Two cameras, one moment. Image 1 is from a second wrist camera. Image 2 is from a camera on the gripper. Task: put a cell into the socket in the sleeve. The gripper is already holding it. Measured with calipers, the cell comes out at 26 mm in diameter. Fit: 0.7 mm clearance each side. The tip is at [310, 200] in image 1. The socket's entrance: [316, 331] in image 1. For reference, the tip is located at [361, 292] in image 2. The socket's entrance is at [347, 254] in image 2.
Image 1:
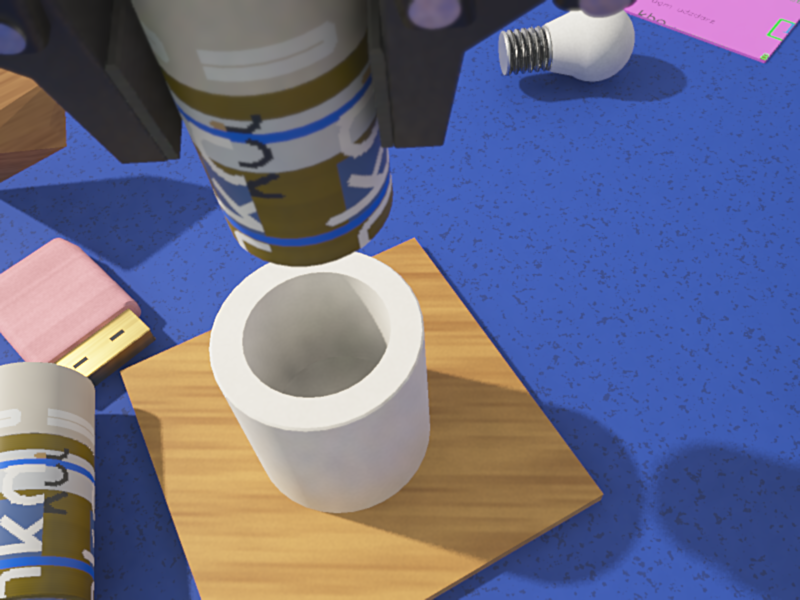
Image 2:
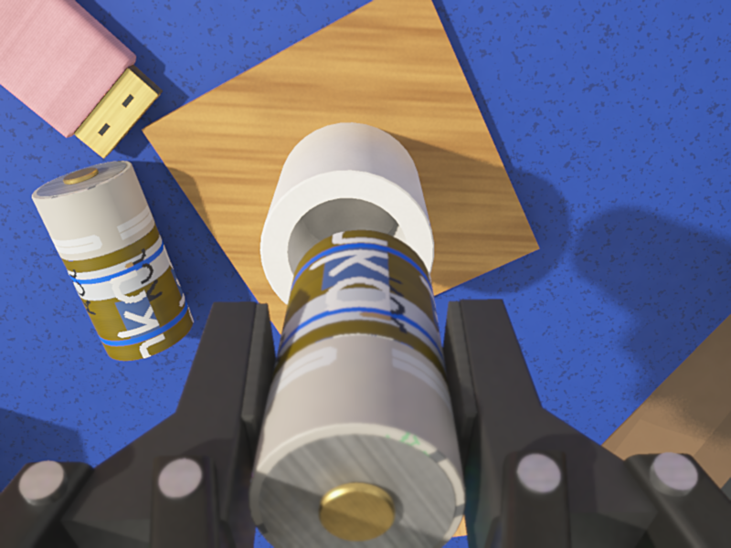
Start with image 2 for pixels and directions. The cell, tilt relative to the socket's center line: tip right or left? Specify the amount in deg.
Right, 1 degree
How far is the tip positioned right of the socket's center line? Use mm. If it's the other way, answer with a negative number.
+3.0
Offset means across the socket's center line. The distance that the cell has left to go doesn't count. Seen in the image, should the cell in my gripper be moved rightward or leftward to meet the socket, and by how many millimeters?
Leftward, 3.0 mm
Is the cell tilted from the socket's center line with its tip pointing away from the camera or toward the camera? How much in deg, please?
Toward, 2 degrees
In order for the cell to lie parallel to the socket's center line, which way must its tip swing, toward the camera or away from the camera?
Away
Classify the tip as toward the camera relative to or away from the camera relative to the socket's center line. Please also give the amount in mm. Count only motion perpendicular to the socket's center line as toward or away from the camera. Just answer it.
Toward, 5.8 mm
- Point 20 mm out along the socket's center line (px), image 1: [297, 263]
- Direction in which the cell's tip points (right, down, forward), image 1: [0.07, 0.54, 0.84]
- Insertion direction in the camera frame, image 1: [0.06, 0.58, 0.81]
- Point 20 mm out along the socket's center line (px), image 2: [346, 297]
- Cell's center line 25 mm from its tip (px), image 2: [359, 376]
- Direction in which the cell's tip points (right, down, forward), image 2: [0.01, -0.49, 0.87]
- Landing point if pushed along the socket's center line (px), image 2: [361, 231]
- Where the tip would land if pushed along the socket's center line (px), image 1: [334, 304]
